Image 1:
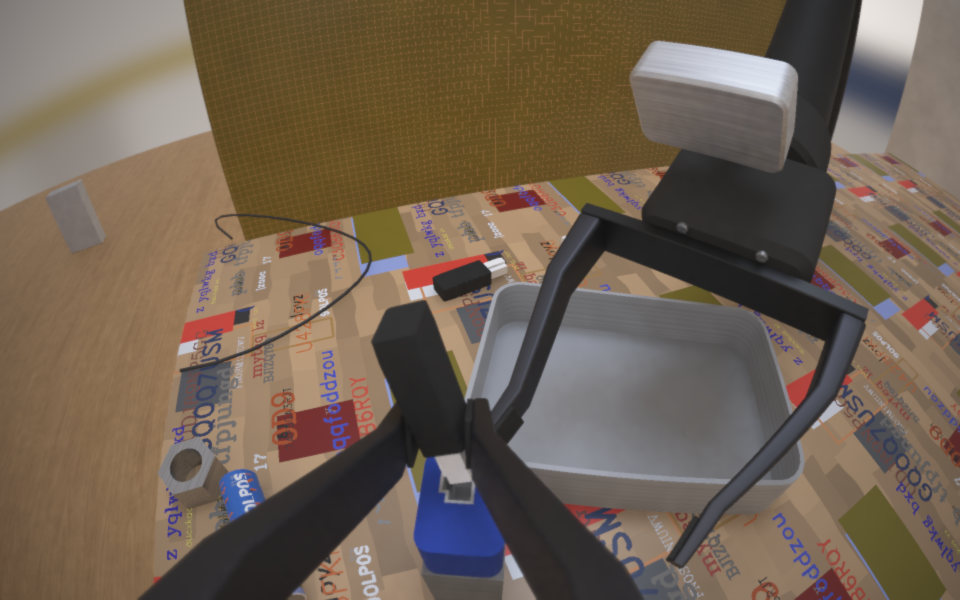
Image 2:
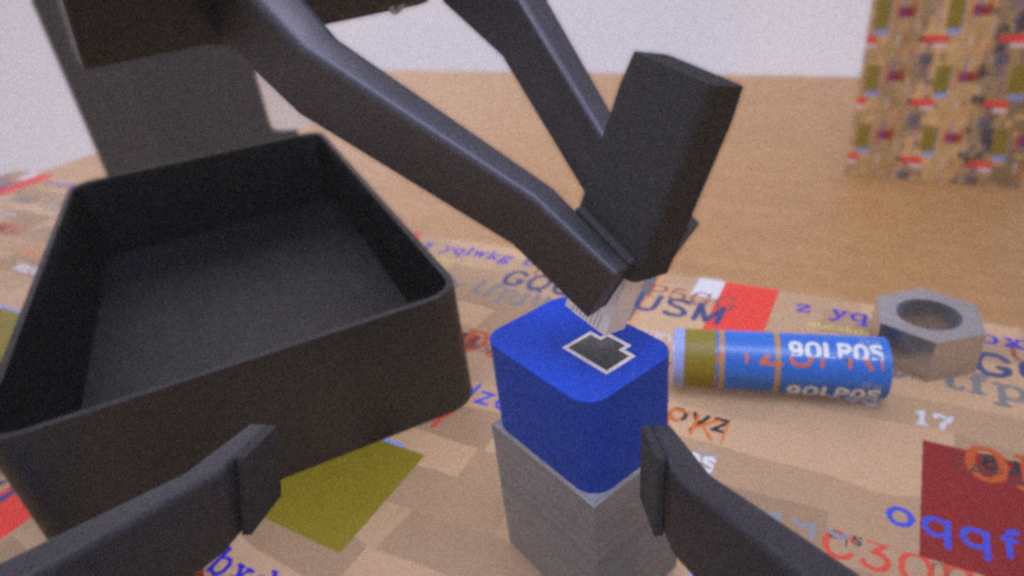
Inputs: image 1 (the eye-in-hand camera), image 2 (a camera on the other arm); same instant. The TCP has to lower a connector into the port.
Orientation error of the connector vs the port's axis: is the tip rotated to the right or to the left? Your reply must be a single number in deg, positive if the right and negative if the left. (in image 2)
-20

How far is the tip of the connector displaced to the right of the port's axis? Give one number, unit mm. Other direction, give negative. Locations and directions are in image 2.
-0.5

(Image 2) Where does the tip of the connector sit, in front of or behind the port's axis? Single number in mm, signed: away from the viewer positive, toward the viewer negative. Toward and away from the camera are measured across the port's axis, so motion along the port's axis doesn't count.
-1.0

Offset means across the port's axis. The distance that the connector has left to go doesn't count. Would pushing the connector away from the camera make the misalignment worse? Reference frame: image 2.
No

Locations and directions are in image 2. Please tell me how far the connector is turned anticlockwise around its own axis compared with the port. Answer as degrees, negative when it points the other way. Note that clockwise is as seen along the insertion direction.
4

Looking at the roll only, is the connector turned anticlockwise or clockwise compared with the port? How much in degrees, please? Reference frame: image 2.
4° anticlockwise

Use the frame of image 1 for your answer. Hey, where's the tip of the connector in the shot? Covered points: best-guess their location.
[462, 468]

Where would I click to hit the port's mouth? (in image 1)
[460, 483]

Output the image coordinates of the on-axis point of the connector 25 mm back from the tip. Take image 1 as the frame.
[435, 407]

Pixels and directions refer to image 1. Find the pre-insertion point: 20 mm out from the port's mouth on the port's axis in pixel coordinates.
[457, 452]

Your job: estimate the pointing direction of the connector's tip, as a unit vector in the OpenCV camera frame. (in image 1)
[0.26, 0.87, 0.43]

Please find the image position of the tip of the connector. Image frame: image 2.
[594, 317]

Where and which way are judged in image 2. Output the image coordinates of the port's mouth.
[598, 351]

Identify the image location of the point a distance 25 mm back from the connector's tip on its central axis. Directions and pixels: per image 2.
[634, 211]

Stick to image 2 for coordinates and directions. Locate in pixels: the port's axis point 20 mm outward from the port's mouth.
[594, 272]

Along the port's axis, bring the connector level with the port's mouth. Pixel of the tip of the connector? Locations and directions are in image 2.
[596, 354]

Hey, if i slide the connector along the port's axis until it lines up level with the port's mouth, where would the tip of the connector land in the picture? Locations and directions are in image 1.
[464, 482]

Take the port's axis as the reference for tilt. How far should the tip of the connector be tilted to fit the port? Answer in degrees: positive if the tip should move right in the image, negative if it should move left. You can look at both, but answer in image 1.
-12°

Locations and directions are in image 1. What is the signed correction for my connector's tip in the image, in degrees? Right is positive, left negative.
-12°
